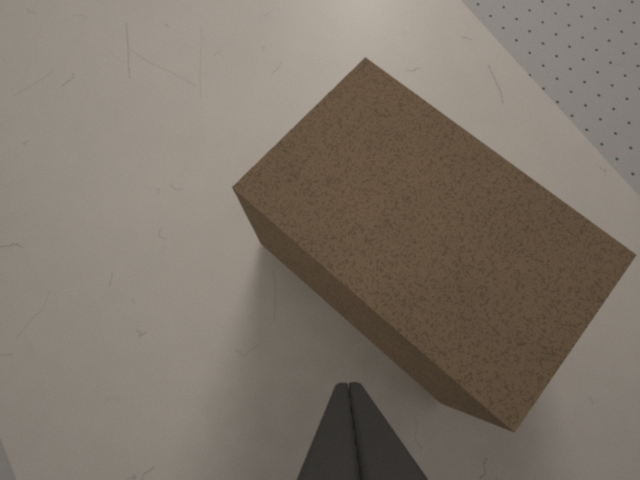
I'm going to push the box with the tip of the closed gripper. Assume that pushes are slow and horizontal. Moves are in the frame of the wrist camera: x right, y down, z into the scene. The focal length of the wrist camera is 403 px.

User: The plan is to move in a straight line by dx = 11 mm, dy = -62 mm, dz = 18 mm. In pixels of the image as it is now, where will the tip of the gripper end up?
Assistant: (372, 205)

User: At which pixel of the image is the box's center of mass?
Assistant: (406, 248)

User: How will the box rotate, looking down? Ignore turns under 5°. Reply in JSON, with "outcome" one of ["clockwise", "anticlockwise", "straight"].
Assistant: {"outcome": "clockwise"}
